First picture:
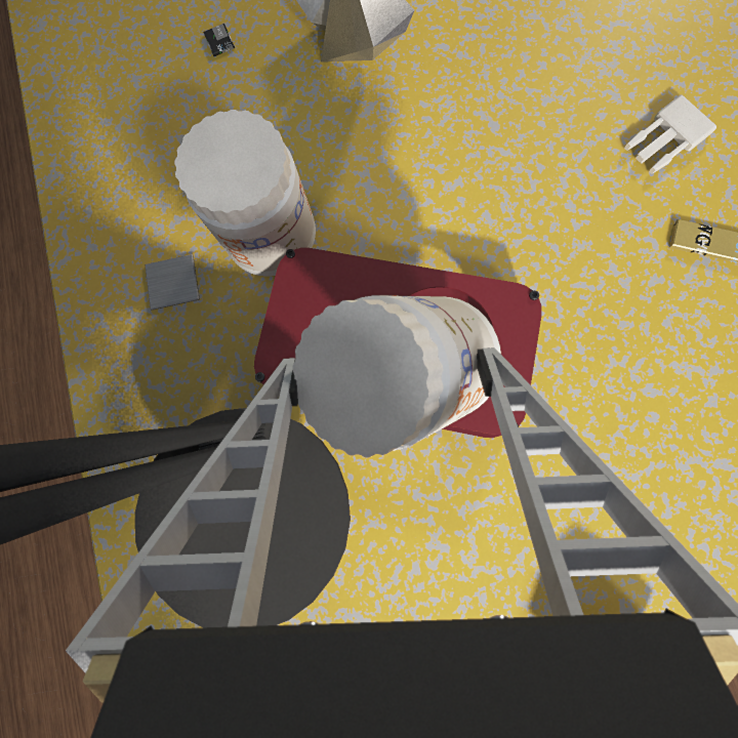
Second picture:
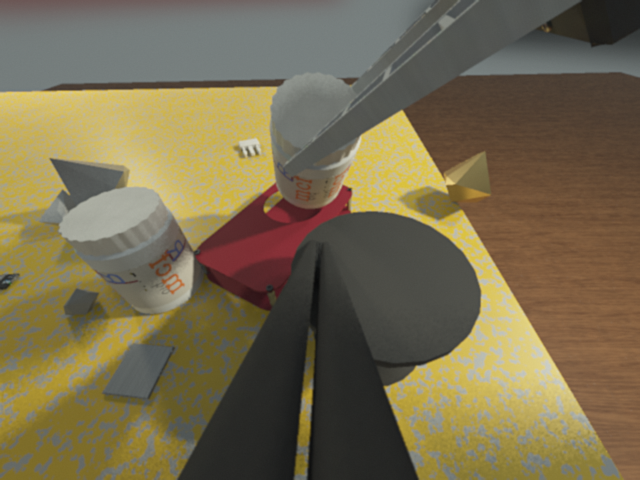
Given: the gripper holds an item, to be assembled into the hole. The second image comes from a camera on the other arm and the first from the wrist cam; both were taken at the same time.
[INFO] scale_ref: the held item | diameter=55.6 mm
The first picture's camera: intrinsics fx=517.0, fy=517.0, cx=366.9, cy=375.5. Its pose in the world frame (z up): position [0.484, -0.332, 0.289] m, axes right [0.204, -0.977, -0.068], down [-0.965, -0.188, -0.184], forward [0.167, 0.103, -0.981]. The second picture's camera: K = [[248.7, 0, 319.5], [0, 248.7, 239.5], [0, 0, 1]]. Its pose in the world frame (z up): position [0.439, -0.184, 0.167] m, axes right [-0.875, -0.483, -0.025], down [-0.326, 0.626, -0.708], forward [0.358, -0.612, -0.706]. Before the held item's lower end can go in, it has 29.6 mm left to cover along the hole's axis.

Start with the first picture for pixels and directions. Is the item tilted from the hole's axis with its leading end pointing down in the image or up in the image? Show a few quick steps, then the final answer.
Leading end at [442, 357]
50 mm back along its center line: [391, 370]
If it were straight, that would be at [452, 327]
The difference has a component of 37.0 px down in the image
At about 2.63 px/mm, that's 37.0 / 2.63 = 14.1 mm
Its back end leans asin(14.1 / 50) = 16° that way, so its leading end points up in the image
Final answer: up

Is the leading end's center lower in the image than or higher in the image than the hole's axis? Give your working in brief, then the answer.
Leading end at [442, 357], hole at [439, 338]
Gap along the axis ≈ 29.6 mm
Pushed straight in, it lands at [437, 370]
Its miss has a component of 32.1 px down in the image
Scale that way ≈ 1.88 px/mm
Offset = 32.1 / 1.88 = 17.1 mm
Final answer: lower

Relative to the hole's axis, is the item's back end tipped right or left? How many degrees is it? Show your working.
Leading end at [442, 357]
50 mm back along its center line: [391, 370]
If it were straight, that would be at [452, 327]
The difference has a component of 60.4 px left
At about 2.72 px/mm, that's 60.4 / 2.72 = 22.2 mm
Its back end leans asin(22.2 / 50) = 26° that way, so its leading end points right
Final answer: 26 degrees left

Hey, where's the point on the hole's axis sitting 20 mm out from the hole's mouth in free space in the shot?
[442, 327]

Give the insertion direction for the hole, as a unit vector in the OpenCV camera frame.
[0.07, 0.18, 0.98]

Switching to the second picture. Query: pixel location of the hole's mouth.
[293, 203]

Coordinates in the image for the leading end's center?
[308, 178]

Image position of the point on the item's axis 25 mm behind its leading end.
[311, 162]

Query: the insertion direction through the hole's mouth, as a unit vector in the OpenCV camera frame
[0.02, 0.71, 0.71]

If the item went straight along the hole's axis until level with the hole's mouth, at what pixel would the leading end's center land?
[310, 206]

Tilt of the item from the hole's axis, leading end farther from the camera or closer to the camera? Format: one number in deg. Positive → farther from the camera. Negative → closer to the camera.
31

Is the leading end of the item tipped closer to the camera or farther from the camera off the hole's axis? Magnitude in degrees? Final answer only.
31 degrees farther
